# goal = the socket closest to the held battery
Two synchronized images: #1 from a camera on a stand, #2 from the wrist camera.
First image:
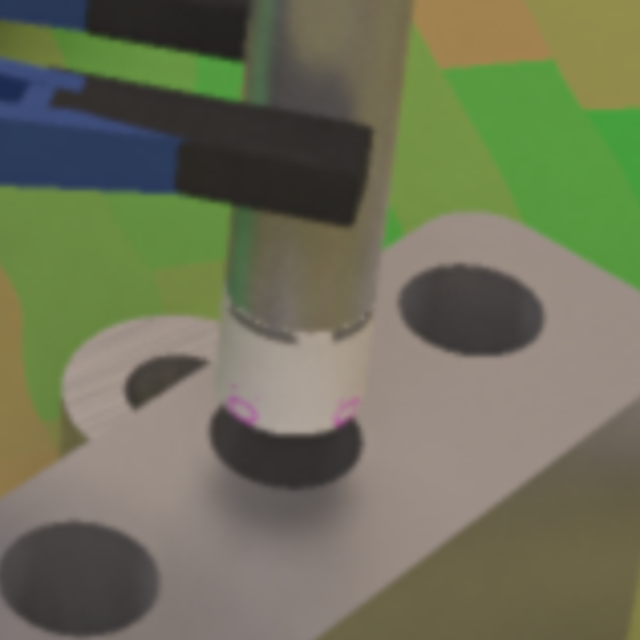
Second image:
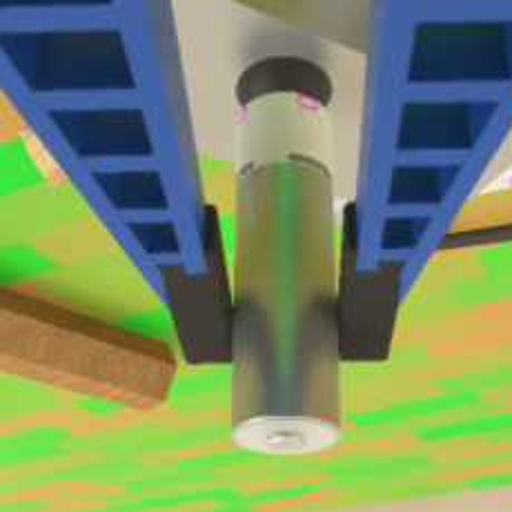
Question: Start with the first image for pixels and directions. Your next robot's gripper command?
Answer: It's lined up and straight, so slide it straight in.
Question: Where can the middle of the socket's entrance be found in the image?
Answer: (285, 436)
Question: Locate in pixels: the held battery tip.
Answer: (288, 386)
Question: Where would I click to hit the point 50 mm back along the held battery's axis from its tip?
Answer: (326, 52)
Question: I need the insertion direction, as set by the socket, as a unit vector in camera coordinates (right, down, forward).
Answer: [-0.02, 0.81, 0.59]
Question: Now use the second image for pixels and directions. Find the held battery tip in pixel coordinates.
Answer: (283, 123)
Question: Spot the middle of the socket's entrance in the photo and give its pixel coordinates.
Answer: (284, 92)
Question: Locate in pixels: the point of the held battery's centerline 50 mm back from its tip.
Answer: (285, 355)
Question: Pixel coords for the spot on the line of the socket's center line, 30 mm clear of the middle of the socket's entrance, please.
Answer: (285, 218)
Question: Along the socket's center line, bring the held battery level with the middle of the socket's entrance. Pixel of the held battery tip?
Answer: (283, 90)
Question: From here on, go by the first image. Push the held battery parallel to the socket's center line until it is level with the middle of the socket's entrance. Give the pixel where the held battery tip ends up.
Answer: (283, 436)
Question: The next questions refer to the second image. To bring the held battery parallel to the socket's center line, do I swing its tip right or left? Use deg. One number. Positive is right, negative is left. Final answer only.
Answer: -0.1
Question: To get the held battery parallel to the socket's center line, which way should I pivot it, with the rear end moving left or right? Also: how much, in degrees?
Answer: Right, 0.1 degrees
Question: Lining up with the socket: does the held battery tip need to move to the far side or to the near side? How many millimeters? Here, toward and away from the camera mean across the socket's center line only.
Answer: 0 mm
